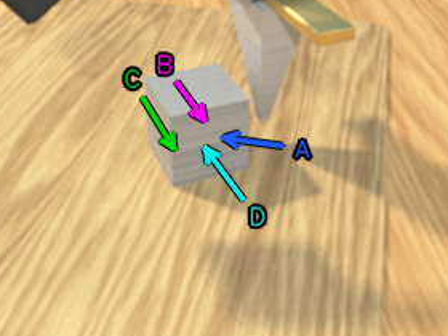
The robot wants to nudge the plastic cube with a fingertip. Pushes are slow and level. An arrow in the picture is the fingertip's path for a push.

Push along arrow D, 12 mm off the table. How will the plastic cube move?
It slides along with almost no turn.
